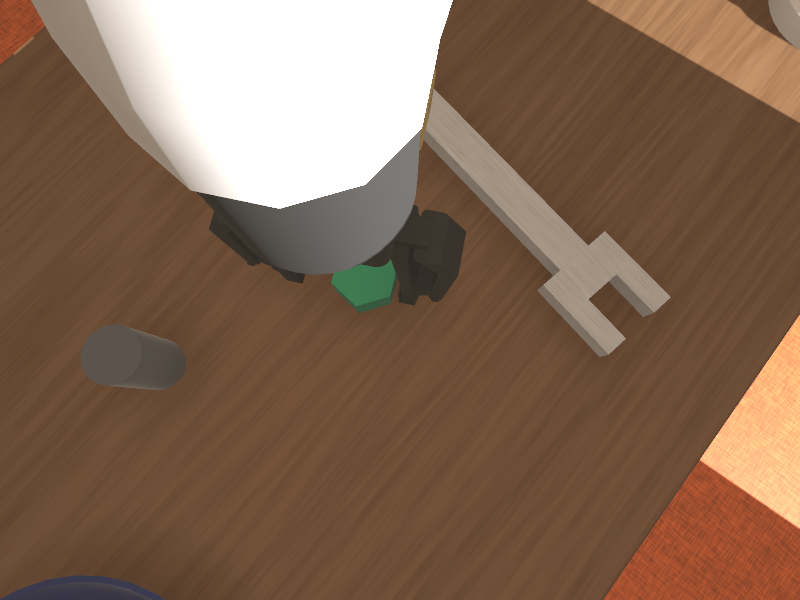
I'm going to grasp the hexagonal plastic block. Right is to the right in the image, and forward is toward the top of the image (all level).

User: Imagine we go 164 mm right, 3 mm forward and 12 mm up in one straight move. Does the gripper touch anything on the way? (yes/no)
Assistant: yes
